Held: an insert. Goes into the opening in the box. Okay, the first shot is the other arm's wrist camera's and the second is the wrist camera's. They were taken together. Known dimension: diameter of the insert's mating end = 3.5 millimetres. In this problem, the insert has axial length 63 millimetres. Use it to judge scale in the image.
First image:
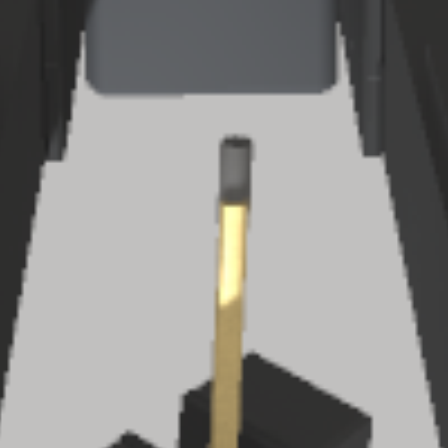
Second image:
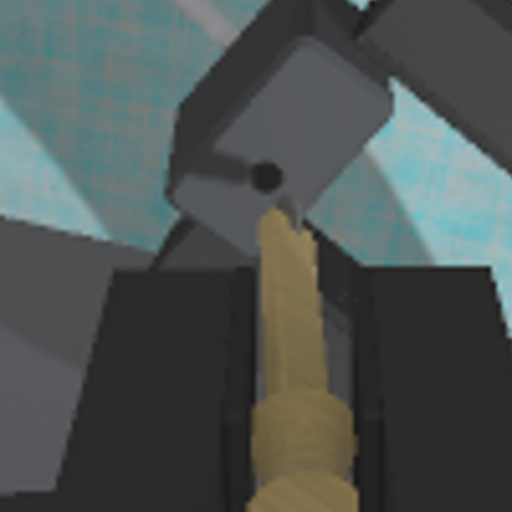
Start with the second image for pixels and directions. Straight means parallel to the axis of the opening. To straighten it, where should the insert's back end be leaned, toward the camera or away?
It should be leaned away from the camera.

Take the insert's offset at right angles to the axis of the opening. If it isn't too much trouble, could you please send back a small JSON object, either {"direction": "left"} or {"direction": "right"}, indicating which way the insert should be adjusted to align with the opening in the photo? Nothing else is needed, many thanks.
{"direction": "left"}

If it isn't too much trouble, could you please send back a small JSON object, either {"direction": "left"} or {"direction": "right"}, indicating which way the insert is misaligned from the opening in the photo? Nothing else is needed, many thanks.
{"direction": "right"}

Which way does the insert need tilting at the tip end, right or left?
Right
